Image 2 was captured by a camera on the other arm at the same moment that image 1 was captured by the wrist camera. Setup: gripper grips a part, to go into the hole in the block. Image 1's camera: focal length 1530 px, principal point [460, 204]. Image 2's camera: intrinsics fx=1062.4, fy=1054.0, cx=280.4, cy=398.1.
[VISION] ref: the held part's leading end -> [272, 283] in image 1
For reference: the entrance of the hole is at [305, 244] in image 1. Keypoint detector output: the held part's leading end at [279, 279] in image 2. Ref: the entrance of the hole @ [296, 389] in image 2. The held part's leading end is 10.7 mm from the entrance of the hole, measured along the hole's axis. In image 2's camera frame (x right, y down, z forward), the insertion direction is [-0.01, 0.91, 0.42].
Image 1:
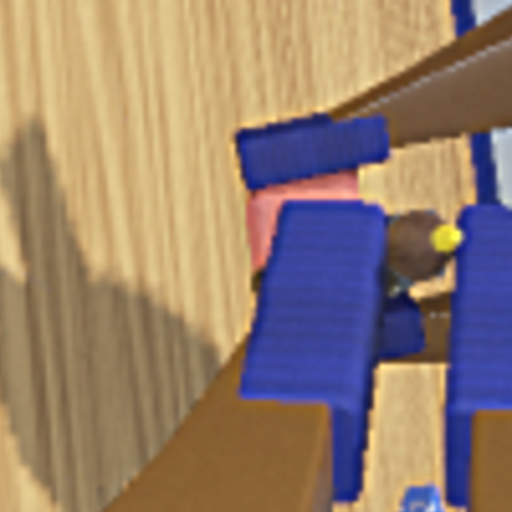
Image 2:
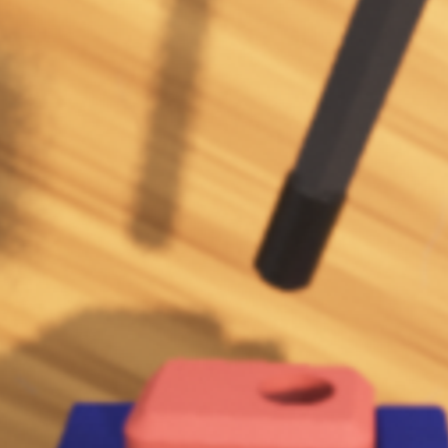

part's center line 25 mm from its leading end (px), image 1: [290, 279]
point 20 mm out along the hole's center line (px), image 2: [299, 210]
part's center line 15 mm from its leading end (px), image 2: [327, 160]
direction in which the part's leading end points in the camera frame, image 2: [-0.33, 0.75, 0.58]
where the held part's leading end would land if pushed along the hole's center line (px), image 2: [278, 368]
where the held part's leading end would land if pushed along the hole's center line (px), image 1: [274, 262]
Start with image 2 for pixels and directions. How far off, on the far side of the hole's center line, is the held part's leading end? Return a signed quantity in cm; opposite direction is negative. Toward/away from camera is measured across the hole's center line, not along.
0.57
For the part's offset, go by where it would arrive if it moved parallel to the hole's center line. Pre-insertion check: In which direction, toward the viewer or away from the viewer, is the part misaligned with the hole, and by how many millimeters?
Away from the viewer, 5.7 mm
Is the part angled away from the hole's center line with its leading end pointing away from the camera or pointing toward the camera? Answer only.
away
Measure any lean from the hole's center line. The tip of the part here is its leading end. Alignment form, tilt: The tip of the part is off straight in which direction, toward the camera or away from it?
The tip is off straight by 12° away from the camera.
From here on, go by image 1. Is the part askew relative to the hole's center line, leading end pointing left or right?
left
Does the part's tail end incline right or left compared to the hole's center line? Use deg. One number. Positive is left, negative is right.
-7
